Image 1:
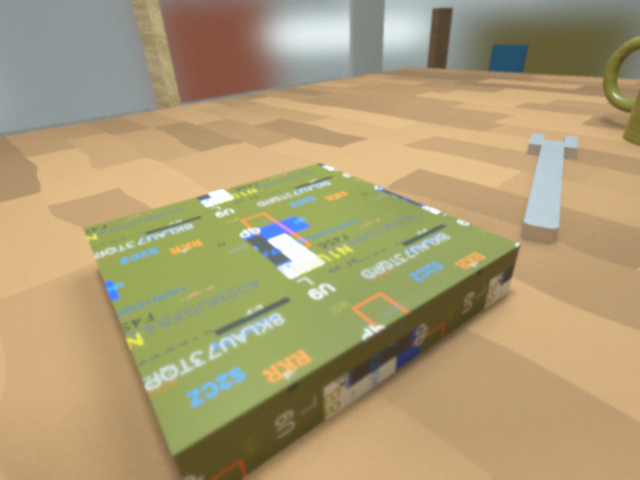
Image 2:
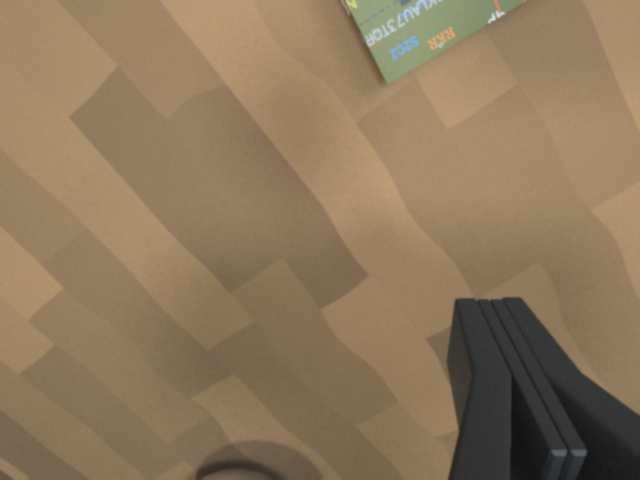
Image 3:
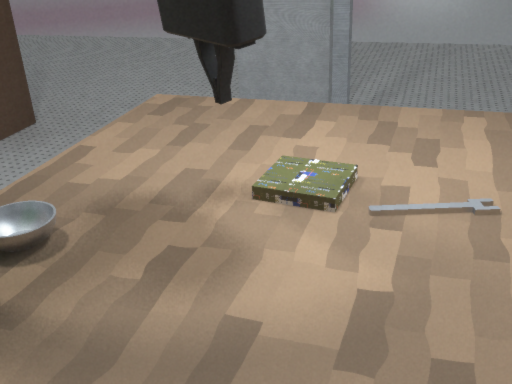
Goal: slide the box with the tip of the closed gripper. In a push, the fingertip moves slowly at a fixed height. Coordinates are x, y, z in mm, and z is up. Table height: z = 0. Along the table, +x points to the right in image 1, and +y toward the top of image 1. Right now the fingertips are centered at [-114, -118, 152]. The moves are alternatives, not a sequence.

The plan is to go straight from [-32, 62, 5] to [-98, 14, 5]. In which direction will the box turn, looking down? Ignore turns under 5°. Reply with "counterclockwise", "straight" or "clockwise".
straight

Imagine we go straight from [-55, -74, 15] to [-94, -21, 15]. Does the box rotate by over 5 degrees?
No.

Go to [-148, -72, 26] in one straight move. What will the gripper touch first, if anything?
Nothing

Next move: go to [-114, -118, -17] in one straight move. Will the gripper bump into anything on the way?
Yes

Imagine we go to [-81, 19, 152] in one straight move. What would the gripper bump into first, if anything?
Nothing

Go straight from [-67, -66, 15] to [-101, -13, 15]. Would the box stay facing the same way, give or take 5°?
Yes

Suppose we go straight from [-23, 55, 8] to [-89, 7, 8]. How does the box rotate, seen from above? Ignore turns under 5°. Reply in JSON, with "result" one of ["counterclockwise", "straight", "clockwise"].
{"result": "clockwise"}

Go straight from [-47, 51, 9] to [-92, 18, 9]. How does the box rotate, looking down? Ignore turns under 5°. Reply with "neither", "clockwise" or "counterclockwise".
neither

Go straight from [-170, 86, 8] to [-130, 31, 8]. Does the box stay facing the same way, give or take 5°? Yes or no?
Yes
